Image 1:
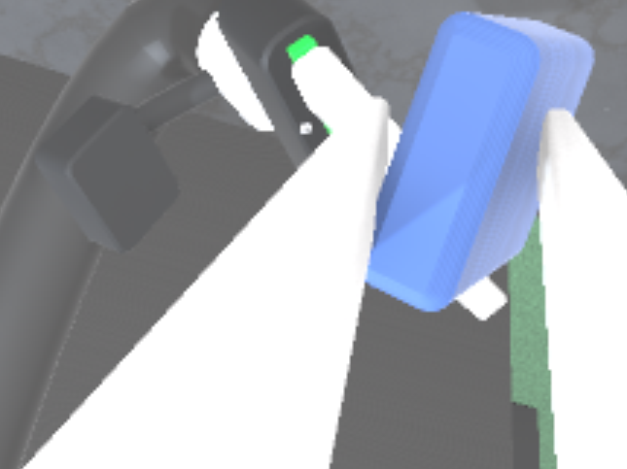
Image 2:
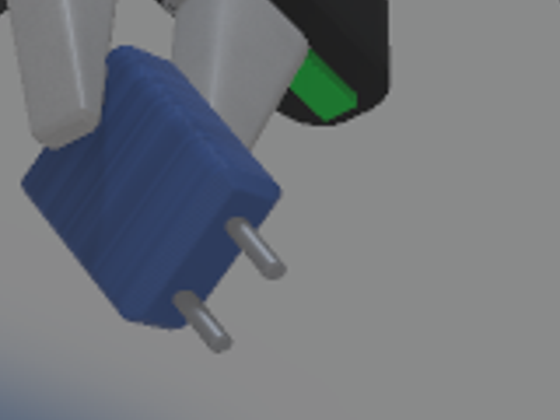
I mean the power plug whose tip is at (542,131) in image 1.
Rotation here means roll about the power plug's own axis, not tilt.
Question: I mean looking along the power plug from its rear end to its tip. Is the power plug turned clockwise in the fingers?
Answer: Yes
